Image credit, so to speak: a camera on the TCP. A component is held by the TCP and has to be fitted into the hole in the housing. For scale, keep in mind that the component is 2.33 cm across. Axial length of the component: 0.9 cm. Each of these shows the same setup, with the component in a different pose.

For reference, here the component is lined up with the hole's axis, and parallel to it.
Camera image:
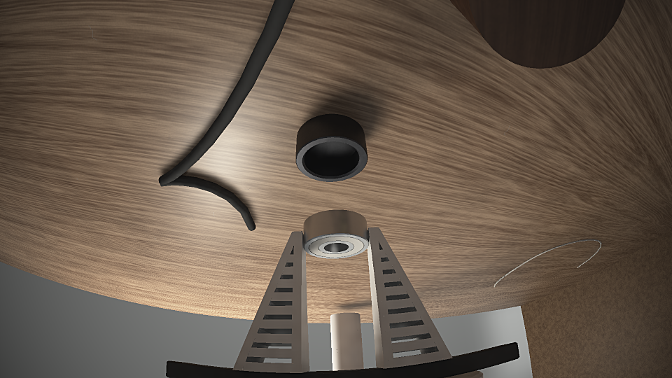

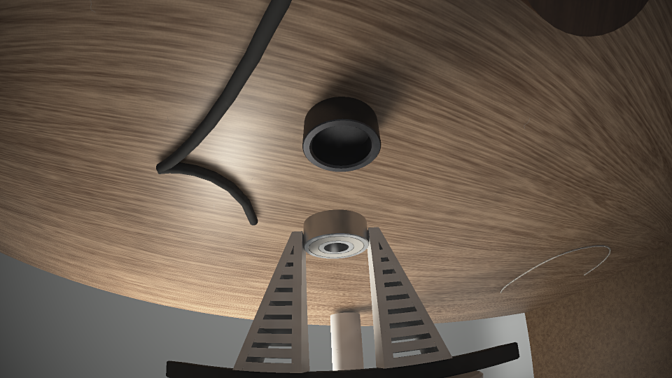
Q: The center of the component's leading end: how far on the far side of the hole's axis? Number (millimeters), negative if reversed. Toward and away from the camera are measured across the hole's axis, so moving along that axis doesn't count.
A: 11.2
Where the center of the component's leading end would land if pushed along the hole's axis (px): [334, 166]
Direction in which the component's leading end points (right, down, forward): [-0.05, -0.83, 0.55]

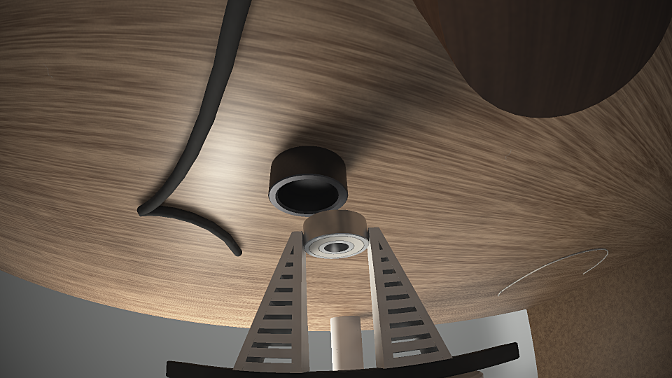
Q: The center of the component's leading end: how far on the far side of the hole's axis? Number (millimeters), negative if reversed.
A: 1.3
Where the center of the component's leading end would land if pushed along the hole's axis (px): [333, 199]
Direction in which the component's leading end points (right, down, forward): [-0.07, -0.83, 0.55]

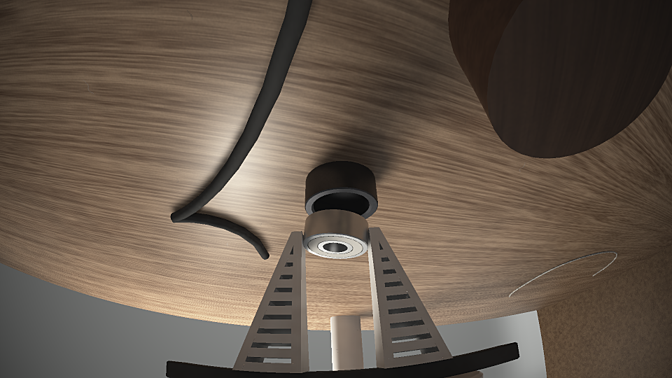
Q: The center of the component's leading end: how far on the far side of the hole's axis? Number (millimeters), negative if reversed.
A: -9.7
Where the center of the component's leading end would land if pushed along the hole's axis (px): [335, 196]
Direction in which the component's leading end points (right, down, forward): [0.06, -0.83, 0.55]

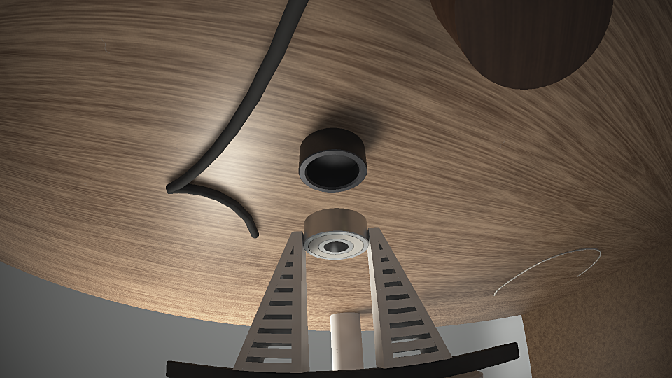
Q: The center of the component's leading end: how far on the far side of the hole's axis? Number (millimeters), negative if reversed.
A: -6.8
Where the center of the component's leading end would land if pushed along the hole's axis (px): [333, 163]
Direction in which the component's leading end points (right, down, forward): [-0.02, -0.80, 0.60]

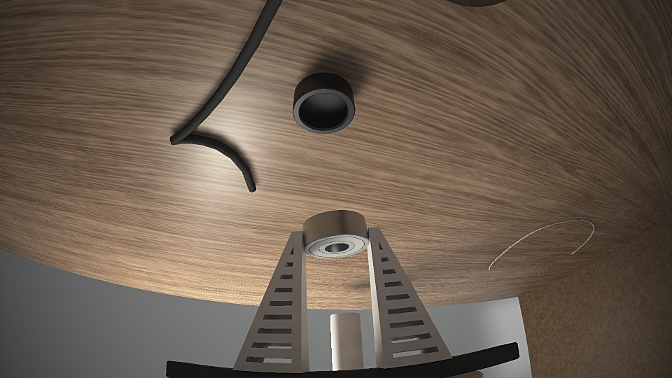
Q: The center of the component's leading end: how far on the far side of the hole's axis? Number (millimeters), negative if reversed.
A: -0.2
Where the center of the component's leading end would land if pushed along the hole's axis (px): [328, 112]
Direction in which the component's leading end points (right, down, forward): [-0.12, -0.84, 0.53]

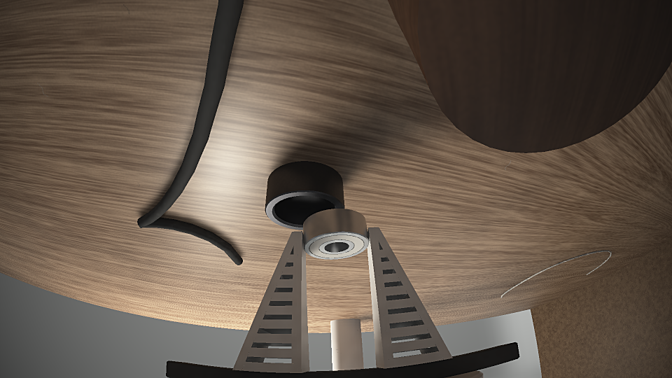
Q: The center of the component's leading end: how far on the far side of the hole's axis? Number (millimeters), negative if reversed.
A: -1.6
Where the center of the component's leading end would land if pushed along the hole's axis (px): [333, 210]
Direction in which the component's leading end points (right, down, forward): [-0.09, -0.81, 0.58]
